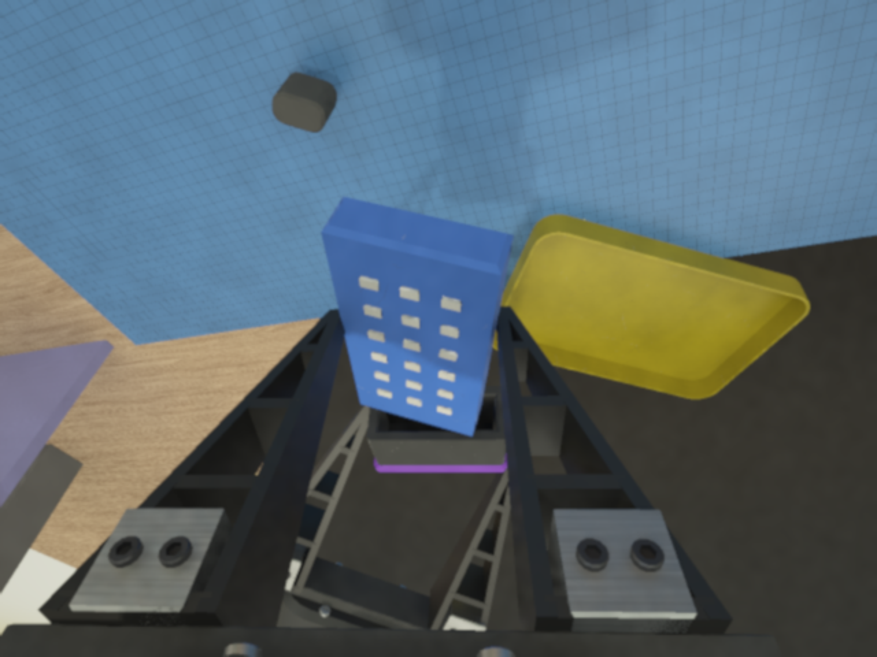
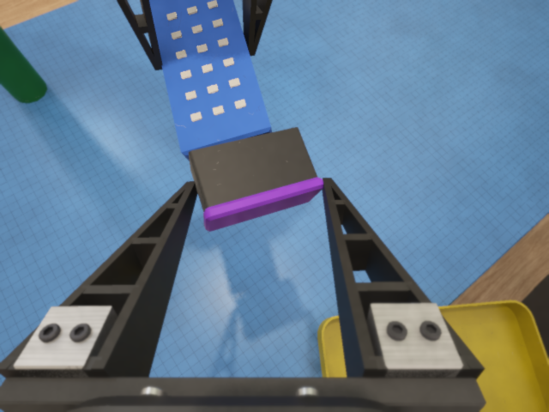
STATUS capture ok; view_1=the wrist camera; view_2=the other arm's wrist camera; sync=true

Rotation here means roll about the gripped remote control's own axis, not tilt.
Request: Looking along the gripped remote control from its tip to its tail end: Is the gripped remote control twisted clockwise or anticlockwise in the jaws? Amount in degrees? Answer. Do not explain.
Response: 15.9° anticlockwise

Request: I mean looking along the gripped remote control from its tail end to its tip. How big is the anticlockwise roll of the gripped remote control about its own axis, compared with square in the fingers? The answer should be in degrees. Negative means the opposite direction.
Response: -15.9

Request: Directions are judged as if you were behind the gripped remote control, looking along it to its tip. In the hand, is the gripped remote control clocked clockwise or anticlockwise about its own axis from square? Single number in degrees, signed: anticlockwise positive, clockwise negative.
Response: -15.9

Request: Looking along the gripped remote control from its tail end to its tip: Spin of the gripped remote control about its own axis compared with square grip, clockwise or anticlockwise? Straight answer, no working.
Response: clockwise
